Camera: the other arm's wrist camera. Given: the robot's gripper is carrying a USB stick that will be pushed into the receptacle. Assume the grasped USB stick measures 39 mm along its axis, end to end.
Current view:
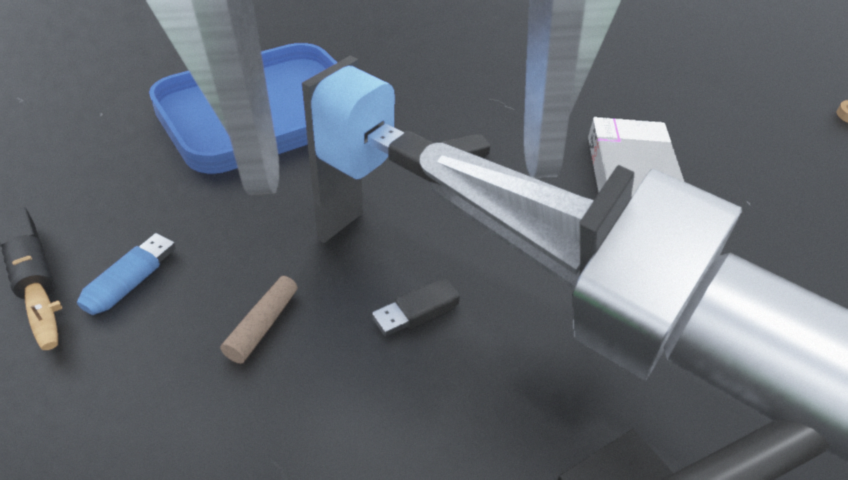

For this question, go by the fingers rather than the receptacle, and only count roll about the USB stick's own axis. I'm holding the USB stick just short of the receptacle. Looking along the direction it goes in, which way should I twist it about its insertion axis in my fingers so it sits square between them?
Counterclockwise
